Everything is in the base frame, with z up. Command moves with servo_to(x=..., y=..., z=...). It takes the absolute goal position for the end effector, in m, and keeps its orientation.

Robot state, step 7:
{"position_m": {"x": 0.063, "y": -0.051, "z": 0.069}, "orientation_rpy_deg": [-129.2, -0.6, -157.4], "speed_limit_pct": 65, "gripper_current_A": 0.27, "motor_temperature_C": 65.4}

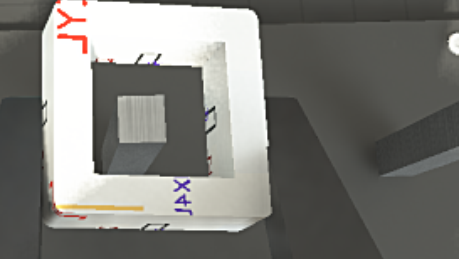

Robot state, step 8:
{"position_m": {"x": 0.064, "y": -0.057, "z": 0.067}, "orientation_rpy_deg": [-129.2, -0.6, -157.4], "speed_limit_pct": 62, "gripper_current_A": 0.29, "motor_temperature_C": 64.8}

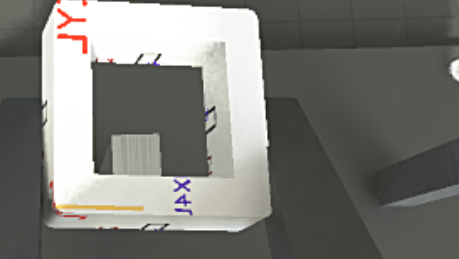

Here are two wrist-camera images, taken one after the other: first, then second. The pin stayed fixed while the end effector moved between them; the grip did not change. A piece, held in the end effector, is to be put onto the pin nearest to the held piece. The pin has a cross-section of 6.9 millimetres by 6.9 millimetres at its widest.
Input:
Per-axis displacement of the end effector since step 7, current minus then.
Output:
{"x": 0.001, "y": -0.006, "z": -0.002}

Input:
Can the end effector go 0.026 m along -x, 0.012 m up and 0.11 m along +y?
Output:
servo_to(x=0.038, y=0.053, z=0.079)
